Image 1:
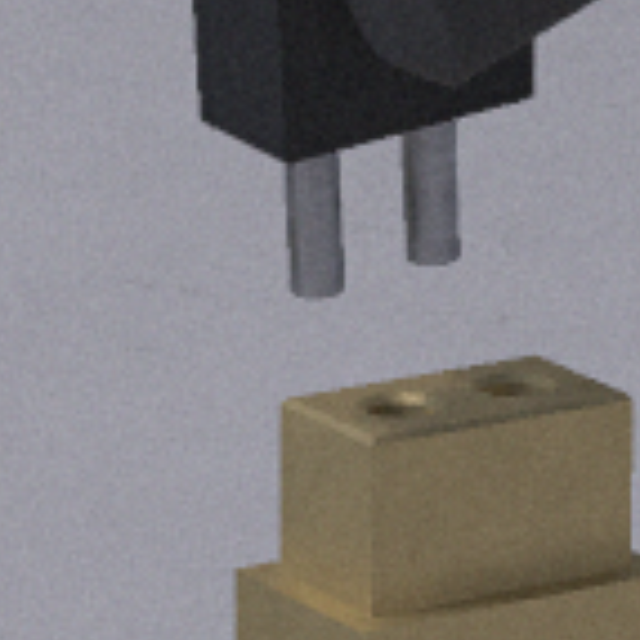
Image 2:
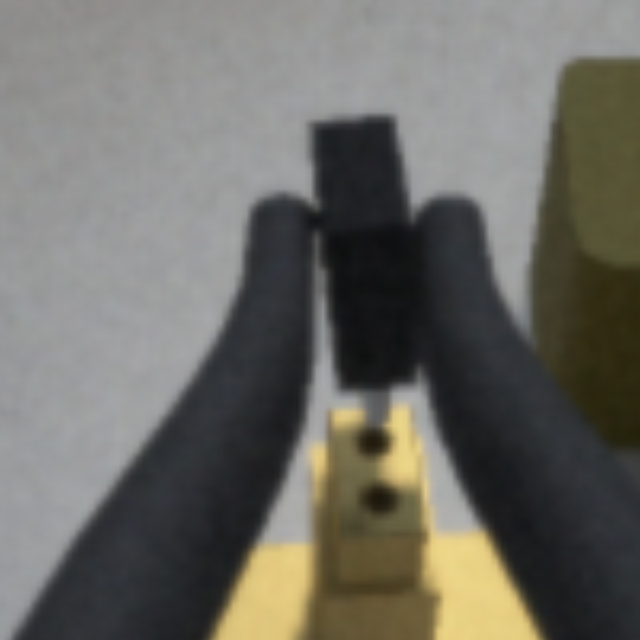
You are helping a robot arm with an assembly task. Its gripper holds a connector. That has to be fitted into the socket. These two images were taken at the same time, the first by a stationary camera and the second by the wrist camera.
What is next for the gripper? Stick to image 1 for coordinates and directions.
Tilt the connector's back end 3 deg to the right and 6 deg away from the viewer, pivoting on its leading end. Move the connector 4.8 mm to the right and 3.2 mm away from the viewer. Then slide it straight in.
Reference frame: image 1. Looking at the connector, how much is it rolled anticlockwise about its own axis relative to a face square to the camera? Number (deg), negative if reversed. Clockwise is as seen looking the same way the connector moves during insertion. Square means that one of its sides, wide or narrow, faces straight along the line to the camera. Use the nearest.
+33
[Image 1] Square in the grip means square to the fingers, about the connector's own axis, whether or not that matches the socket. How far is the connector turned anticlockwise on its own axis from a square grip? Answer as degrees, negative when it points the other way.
+6
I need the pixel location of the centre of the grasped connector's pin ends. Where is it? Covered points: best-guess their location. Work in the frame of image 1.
(375, 272)
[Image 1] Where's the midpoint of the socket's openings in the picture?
(457, 394)
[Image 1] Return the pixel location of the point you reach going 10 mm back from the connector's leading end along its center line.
(367, 106)
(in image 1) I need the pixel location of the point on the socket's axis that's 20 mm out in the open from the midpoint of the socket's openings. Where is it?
(459, 55)
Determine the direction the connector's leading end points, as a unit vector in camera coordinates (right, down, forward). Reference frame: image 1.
[0.04, 0.87, 0.49]
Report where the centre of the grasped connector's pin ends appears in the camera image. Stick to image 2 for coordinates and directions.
(373, 390)
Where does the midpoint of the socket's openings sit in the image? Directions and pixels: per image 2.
(376, 469)
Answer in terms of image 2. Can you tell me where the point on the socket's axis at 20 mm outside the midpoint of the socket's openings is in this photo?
(382, 369)
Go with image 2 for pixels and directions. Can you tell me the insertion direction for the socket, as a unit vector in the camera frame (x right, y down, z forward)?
[-0.03, 0.67, 0.74]
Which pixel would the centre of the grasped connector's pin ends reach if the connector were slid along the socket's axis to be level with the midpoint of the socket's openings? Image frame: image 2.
(371, 429)
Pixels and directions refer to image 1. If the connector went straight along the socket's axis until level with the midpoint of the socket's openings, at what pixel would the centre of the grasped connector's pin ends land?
(375, 409)
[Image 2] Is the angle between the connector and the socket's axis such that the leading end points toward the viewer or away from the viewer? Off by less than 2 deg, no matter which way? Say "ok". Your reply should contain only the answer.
toward
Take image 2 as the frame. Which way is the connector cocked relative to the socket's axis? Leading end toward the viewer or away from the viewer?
toward
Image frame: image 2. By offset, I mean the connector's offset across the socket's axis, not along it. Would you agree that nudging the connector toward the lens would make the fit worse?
No
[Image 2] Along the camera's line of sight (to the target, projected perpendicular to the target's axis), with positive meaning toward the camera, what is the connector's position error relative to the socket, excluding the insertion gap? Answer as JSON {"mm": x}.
{"mm": -5.7}
